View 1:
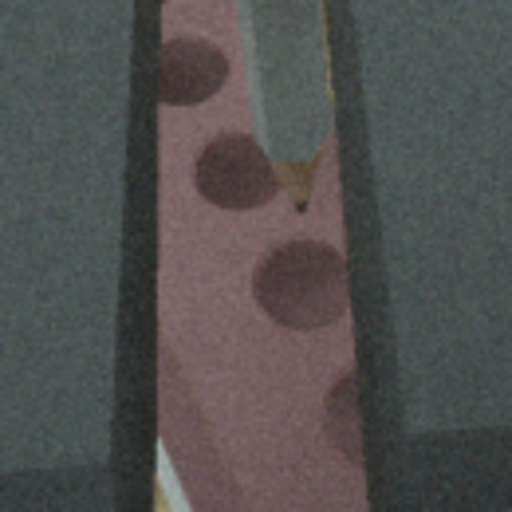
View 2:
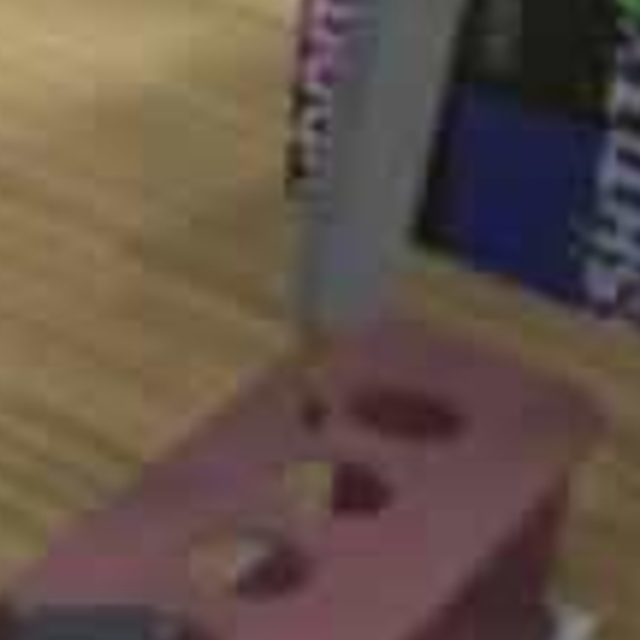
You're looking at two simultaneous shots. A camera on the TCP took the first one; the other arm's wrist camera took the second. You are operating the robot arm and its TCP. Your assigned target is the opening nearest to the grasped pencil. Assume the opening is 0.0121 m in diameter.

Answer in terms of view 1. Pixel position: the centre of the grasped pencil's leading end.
[301, 211]
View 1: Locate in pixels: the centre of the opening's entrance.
[305, 280]
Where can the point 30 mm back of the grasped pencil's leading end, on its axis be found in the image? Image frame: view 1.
[281, 33]
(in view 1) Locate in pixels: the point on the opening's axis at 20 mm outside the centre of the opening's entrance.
[303, 165]
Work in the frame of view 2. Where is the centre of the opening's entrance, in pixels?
[330, 480]
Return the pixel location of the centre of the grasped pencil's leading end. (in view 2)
[310, 429]
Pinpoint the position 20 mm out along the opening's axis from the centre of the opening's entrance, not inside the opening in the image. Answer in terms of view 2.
[362, 300]
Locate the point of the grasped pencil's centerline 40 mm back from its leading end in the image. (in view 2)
[395, 60]
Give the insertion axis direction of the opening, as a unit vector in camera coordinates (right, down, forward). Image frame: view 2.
[-0.14, 0.87, 0.47]
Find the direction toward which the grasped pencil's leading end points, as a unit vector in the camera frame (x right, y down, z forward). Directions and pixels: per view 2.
[-0.18, 0.84, 0.52]
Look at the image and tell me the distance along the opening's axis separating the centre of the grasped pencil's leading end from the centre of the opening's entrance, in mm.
6.9 mm
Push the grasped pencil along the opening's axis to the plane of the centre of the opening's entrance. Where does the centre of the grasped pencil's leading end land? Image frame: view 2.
[299, 490]
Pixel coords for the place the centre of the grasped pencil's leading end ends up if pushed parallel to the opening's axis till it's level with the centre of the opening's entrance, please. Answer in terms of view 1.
[302, 250]
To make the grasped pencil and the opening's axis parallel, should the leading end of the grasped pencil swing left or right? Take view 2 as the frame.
Right
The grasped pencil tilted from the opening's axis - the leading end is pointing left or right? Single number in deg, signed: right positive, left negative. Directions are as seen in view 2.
-3
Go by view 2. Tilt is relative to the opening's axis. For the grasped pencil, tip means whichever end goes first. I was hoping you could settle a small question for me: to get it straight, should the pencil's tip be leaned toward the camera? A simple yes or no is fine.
Yes
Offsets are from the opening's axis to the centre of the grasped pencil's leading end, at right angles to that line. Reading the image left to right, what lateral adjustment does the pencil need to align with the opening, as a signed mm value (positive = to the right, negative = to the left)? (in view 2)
+2.8 mm
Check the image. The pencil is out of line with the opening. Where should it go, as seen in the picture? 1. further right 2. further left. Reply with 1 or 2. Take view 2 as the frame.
1
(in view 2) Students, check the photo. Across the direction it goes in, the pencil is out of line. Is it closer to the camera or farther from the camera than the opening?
Closer
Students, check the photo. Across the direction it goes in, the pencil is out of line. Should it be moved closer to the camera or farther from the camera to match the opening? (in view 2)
Farther
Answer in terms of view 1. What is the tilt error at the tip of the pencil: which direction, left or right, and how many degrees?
Right, 4°
